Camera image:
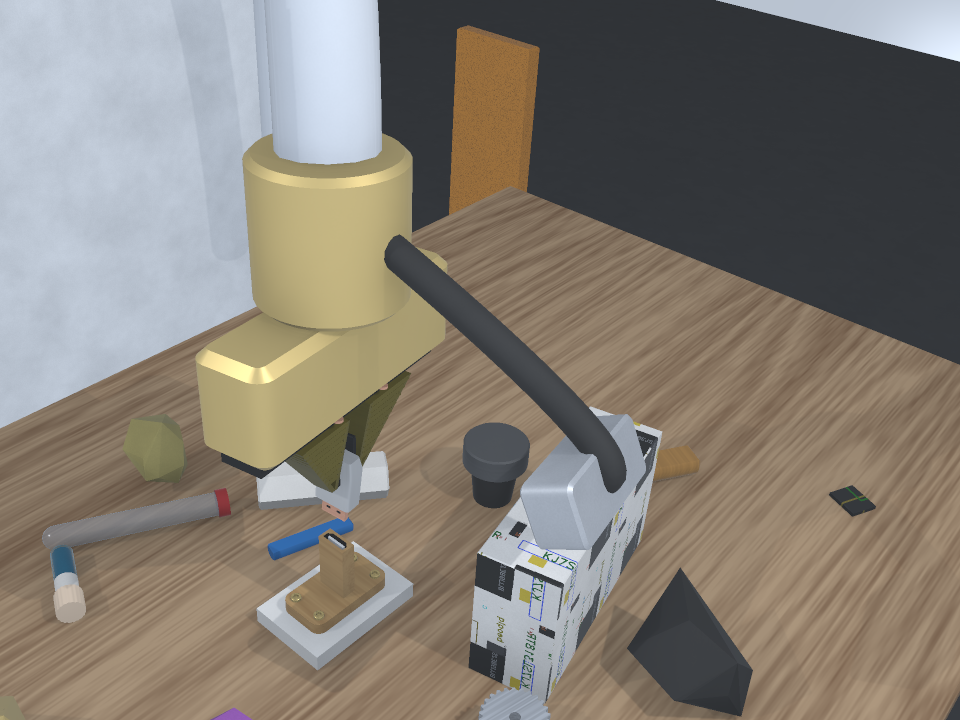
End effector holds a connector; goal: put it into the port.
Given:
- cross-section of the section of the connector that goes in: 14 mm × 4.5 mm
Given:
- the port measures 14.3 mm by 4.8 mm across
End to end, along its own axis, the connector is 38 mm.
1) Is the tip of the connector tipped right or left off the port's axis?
Left
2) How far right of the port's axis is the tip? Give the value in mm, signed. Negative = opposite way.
0.1
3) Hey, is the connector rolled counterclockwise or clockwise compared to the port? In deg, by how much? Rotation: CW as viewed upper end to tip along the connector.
9.8 degrees counterclockwise
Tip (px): [335, 513]
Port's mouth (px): [336, 540]
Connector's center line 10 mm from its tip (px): [337, 498]
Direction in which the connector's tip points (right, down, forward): [-0.14, 0.83, 0.55]
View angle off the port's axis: 45.9 degrees
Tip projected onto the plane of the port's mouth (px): [336, 540]
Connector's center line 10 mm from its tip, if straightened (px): [335, 498]
